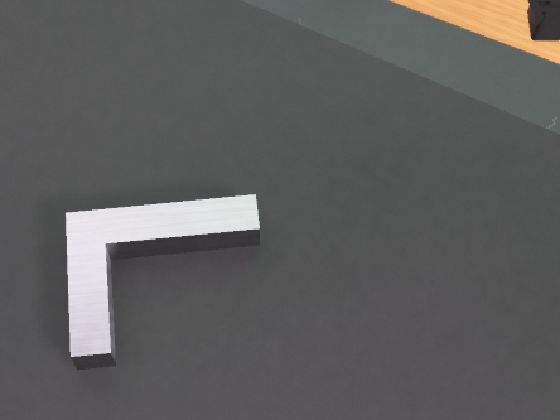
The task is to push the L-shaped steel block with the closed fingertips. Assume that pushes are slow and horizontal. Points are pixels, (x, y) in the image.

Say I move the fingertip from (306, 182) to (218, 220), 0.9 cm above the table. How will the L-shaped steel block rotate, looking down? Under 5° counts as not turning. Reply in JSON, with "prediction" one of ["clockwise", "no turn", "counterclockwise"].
{"prediction": "no turn"}
